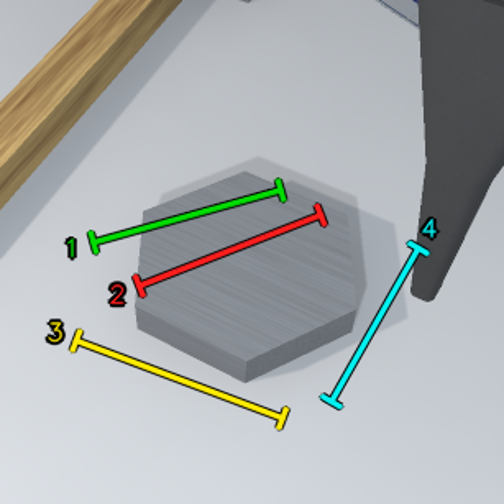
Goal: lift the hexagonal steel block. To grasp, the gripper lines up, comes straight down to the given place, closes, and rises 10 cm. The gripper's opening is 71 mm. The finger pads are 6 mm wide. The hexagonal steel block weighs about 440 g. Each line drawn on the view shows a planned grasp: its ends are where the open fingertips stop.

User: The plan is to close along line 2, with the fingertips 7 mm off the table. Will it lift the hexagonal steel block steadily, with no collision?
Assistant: No.
